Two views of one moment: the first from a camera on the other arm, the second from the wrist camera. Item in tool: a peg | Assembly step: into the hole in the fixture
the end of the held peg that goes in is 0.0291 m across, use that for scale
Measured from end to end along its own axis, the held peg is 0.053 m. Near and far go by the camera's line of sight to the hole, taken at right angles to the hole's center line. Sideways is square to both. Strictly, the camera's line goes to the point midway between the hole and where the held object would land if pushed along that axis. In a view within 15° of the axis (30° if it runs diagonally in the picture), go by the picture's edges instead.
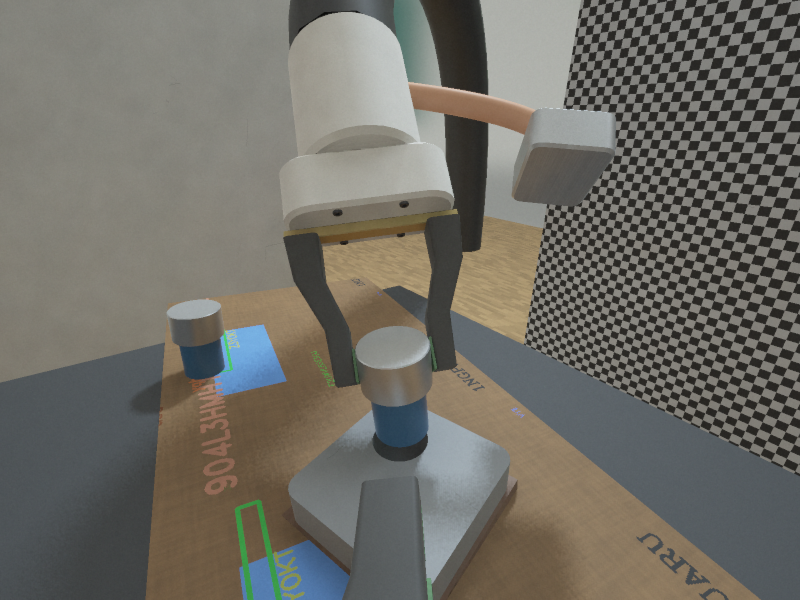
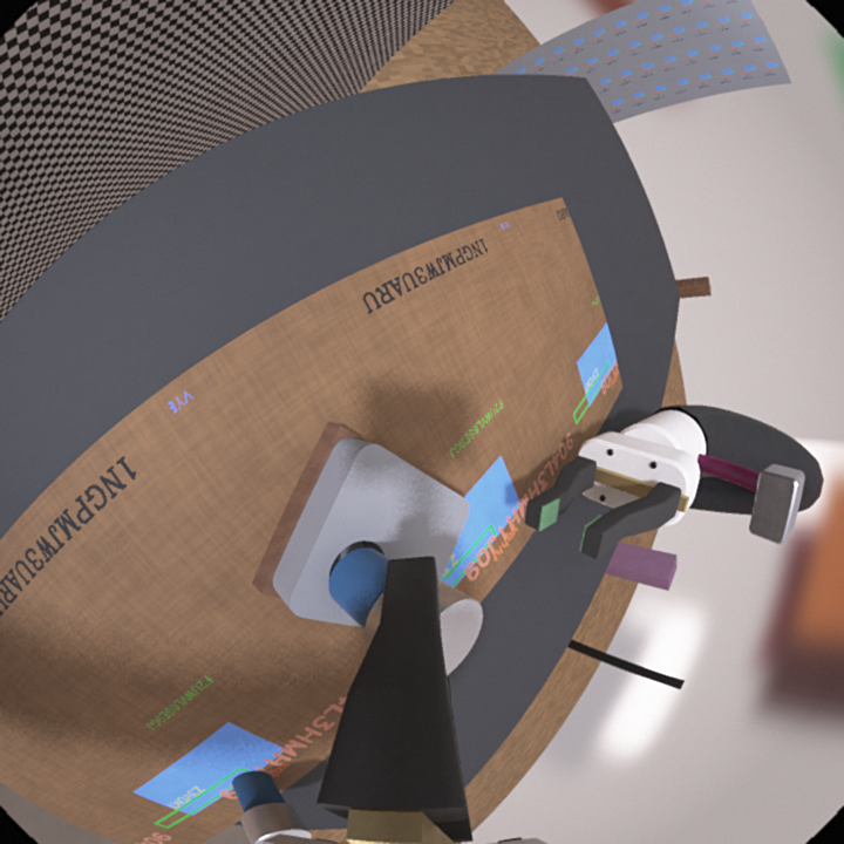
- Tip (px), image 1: (401, 426)
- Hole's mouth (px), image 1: (400, 439)
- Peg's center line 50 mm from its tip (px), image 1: (392, 350)
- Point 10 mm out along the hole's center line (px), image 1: (399, 425)
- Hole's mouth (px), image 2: (358, 571)
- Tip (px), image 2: (357, 577)
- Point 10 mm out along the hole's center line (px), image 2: (371, 581)
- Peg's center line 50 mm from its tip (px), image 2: (442, 641)
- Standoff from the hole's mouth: 5.5 mm
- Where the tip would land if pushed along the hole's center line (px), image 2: (351, 572)
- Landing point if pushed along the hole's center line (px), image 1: (402, 433)
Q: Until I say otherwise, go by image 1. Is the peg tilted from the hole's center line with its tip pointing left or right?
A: Right
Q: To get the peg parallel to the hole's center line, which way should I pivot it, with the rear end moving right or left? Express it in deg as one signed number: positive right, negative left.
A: 3
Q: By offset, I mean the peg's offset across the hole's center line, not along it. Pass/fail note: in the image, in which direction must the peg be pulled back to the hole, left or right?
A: Left
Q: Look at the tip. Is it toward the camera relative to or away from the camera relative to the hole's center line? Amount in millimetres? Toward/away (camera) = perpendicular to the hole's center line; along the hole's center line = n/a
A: Away, 3.8 mm
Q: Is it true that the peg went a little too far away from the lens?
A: Yes
